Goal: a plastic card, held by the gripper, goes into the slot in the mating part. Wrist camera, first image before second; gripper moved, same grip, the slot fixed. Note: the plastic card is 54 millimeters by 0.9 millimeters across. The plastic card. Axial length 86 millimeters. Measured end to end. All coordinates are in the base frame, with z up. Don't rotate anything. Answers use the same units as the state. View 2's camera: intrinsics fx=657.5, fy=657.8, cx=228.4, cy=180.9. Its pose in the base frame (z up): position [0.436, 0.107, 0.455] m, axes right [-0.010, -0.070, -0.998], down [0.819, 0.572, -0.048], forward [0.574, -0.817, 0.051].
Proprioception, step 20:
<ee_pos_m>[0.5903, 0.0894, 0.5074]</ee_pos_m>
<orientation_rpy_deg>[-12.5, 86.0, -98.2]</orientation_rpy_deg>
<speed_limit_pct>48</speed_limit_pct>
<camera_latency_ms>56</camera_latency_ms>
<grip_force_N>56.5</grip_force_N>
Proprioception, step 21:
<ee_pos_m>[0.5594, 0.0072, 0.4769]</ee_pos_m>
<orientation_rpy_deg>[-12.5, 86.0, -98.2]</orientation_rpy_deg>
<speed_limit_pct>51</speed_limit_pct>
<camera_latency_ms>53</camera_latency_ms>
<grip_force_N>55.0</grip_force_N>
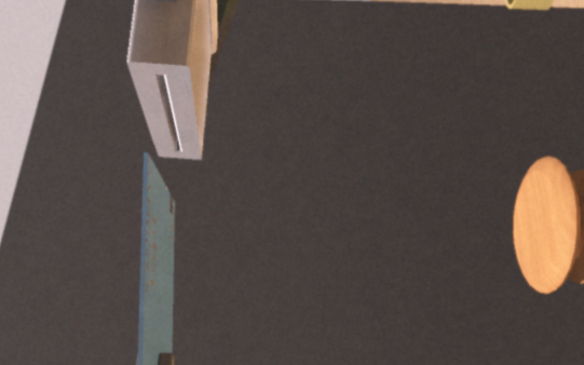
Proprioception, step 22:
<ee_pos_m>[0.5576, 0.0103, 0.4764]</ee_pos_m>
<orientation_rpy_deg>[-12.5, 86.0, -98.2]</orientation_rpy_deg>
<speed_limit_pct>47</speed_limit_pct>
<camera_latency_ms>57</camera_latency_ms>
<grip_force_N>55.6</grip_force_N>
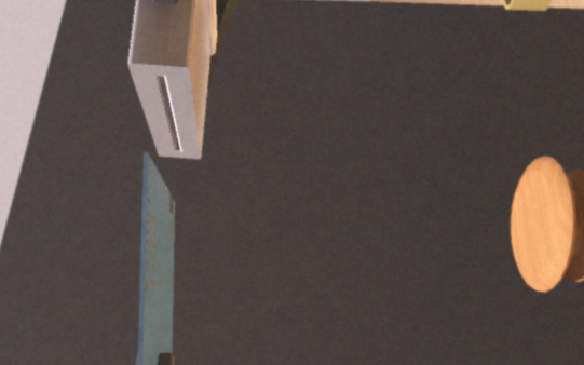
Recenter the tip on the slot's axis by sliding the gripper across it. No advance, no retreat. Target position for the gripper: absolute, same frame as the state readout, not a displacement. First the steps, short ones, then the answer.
Now at [0.5576, 0.0103, 0.4764]
Move by [0.0091, -0.0076, 0.0013]
x: 0.5576 + 0.0091 = 0.5667
y: 0.0103 - 0.0076 = 0.0027
z: 0.4764 + 0.0013 = 0.4777
=> [0.5667, 0.0027, 0.4777]

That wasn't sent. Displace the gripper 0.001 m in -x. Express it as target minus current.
[-0.0010, 0.0000, 0.0000]
